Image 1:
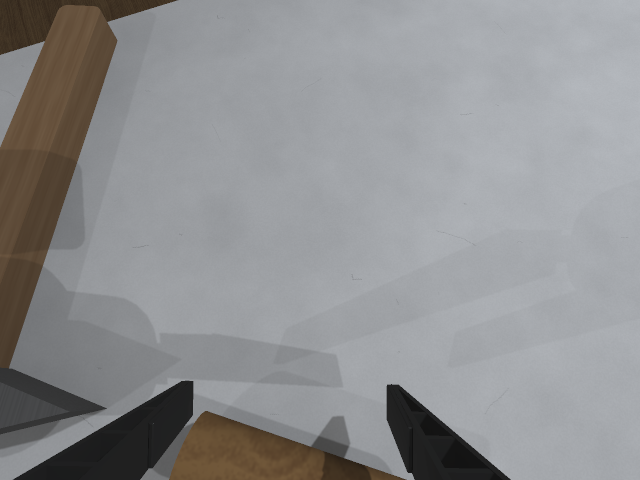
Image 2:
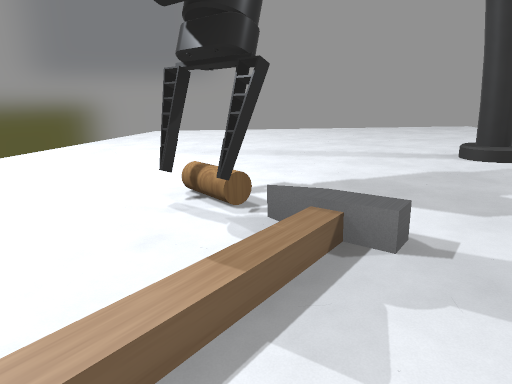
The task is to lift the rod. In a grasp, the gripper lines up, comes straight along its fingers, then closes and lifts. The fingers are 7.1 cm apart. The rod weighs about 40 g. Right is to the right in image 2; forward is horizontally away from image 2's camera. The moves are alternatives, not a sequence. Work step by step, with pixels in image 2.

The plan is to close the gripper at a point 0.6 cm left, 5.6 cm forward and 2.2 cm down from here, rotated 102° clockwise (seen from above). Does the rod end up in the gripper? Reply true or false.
Open fingertips: (168, 189) and (223, 178)
Their height above the table: 0.7 cm
Way in: clear.
The fingers overlap it by 2.9 cm from their tips.
Width at the pads: 3.2 cm
Once gripped, the pads press on it about 5° from head-on.
Weight: about 40 g
Center of mass: (214, 181)
The pads can hold that.
Answer: true

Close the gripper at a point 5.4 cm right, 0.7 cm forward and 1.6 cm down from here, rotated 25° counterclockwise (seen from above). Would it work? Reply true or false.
Open fingertips: (215, 187) and (287, 188)
Their height above the table: 1.3 cm
Way in: a finger hits the rod at (214, 165).
Answer: false

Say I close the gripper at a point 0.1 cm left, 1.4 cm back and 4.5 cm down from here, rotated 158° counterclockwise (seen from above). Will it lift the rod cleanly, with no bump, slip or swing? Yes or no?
Open fingertips: (178, 215) and (207, 237)
Their height above the table: -1.6 cm
Way in: a finger hits the table at (193, 223).
Answer: No
